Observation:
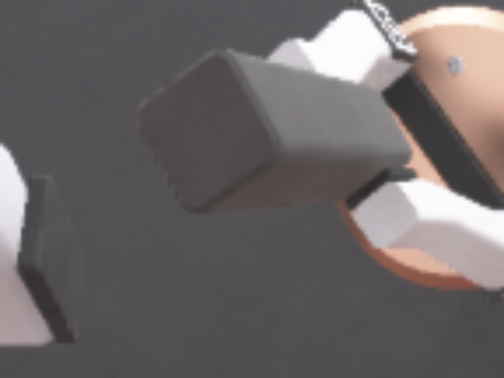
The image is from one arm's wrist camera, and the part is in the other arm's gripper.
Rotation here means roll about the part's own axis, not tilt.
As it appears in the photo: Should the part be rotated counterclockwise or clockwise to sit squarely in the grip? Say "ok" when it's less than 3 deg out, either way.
counterclockwise

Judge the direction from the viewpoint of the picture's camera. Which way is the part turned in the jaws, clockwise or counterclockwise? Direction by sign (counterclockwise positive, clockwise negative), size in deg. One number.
-6

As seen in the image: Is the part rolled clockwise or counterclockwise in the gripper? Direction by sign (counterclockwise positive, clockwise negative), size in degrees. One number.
-6

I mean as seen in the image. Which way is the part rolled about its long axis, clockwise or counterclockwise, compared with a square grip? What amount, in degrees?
6 deg clockwise
